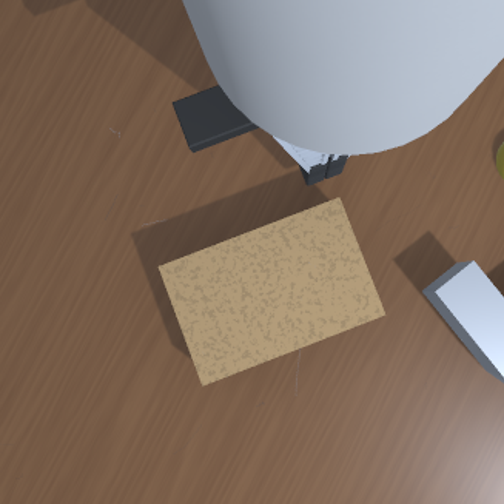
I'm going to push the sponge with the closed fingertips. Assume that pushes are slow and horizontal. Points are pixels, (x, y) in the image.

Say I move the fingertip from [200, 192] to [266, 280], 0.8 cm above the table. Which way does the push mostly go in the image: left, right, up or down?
down

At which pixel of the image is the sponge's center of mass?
[273, 290]

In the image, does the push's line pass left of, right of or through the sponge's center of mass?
Through it

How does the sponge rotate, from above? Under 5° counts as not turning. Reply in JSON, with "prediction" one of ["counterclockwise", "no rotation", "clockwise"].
{"prediction": "no rotation"}
